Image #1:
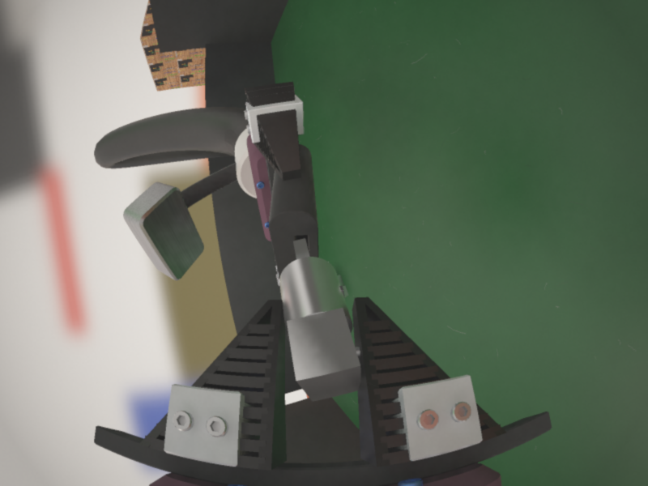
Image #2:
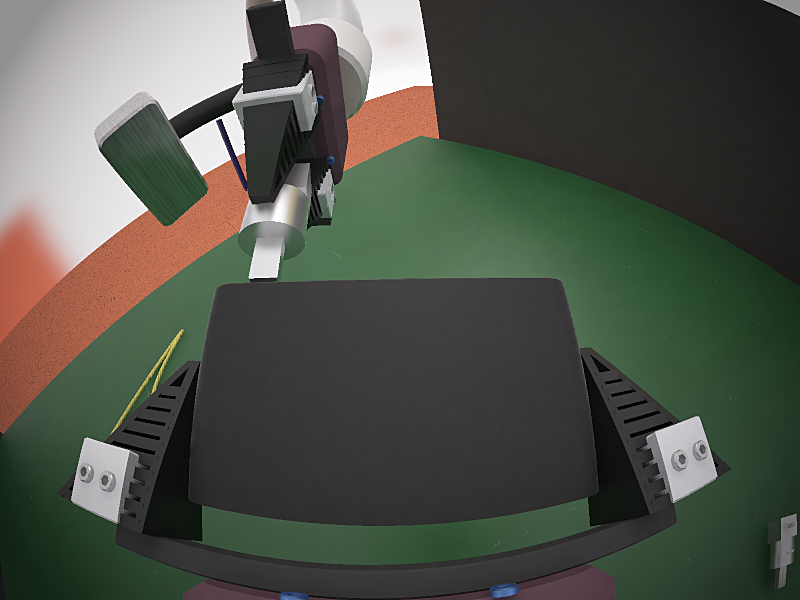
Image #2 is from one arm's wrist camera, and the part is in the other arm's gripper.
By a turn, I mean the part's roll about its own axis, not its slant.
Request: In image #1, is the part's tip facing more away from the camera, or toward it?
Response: away
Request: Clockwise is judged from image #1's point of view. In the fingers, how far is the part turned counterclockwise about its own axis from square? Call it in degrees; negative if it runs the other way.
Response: 7
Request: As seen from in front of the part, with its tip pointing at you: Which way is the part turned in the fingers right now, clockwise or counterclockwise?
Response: clockwise
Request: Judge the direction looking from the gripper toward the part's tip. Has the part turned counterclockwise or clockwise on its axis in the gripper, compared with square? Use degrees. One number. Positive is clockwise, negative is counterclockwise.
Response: -7
